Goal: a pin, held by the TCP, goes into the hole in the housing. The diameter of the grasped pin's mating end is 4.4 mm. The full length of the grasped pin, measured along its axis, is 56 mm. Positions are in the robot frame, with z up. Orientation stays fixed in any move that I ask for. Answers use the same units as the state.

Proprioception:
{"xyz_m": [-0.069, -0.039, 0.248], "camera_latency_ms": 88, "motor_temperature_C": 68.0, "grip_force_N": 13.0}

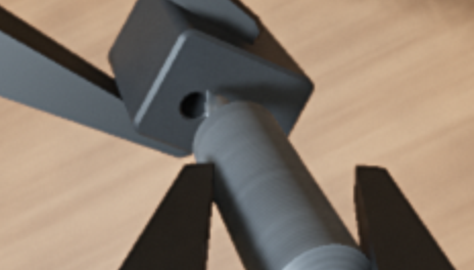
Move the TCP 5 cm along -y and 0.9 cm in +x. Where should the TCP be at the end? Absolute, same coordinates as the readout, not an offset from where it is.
[-0.060, -0.089, 0.248]
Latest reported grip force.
13.0 N
